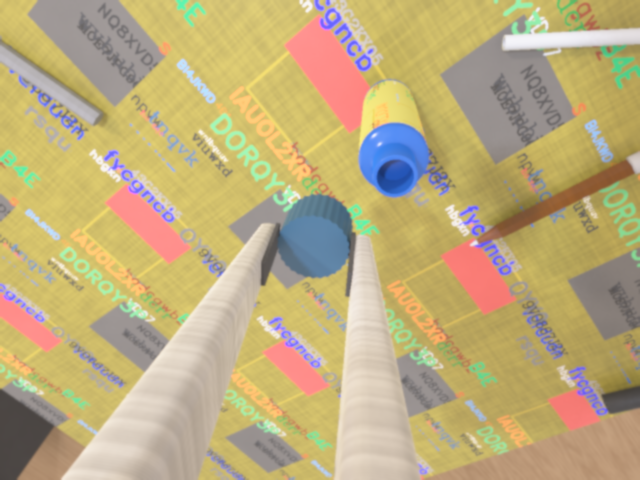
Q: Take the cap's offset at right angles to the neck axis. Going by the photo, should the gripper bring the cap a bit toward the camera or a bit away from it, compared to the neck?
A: A bit toward the camera, 8 mm.
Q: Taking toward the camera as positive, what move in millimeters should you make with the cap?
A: 8 mm
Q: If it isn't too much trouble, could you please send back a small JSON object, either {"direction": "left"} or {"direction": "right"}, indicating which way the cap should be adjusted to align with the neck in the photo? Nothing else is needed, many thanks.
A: {"direction": "right"}
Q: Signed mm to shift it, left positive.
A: -26 mm
